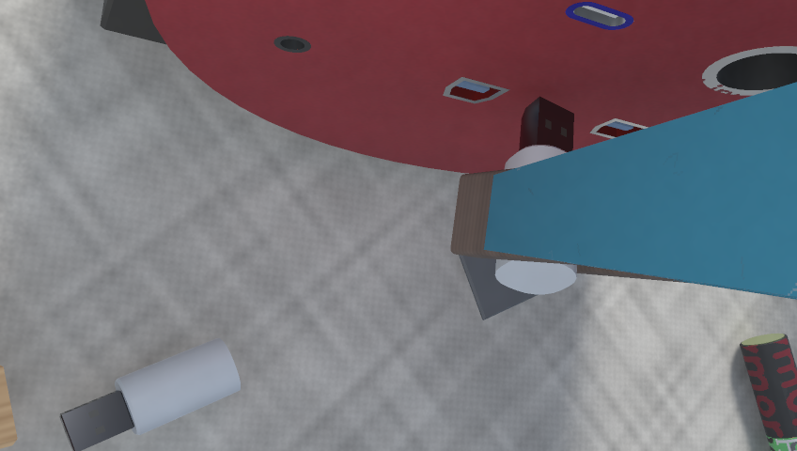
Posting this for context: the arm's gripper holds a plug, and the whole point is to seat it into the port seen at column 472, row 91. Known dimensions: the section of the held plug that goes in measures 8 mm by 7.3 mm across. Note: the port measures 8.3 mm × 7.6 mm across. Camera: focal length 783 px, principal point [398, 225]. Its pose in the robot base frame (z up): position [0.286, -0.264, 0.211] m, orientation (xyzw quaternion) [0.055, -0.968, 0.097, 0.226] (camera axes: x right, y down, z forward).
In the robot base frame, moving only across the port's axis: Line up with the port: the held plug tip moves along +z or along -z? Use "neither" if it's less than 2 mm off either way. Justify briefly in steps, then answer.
Move right ≈ -13.9 mm, along [-0.83, 0.00, 0.55]
Move to the far side ≈ 0.2 mm, along [-0.55, 0.00, -0.83]
z: -13.9 × 0.55 + 0.2 × -0.83 = -7.8 mm
So: -z
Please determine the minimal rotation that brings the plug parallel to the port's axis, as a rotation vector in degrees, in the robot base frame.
[-14, 0, 12]
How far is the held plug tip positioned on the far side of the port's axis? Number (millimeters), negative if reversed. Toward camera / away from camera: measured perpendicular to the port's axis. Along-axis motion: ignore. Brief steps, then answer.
Leading end at [545, 113], port at [472, 91]
Gap along the axis ≈ 4.3 mm
Pushed straight in, it lands at [545, 92]
Its miss has a component of 0.4 px to the near side
Scale that way ≈ 2.01 px/mm
Offset = 0.4 / 2.01 = 0.2 mm
So: -0.2
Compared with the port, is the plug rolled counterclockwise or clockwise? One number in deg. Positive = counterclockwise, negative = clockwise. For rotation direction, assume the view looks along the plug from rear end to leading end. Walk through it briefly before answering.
Across its leading end, its midline runs from [527, 105] to [561, 121]
Matched to the port, that would run from [527, 105] to [561, 121]
So it's rolled about 0°
So: 0
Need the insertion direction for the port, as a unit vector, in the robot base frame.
[0.00, -1.00, 0.00]
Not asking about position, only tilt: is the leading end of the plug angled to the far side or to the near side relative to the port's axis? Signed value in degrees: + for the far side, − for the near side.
18
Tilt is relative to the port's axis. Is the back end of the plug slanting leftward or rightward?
It slants leftward.
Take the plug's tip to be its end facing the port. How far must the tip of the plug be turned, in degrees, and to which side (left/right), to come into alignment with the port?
2 degrees, left
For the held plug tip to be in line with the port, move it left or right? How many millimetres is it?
left, 13.9 mm
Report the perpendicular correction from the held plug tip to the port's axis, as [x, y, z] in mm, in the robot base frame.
[11.5, 0.0, -7.9]
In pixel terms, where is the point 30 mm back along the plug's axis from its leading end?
[536, 251]
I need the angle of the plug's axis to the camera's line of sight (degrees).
51°
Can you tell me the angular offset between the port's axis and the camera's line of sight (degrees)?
68°
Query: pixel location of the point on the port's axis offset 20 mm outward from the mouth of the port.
[467, 191]
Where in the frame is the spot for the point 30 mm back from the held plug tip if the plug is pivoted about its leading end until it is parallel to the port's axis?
[541, 270]
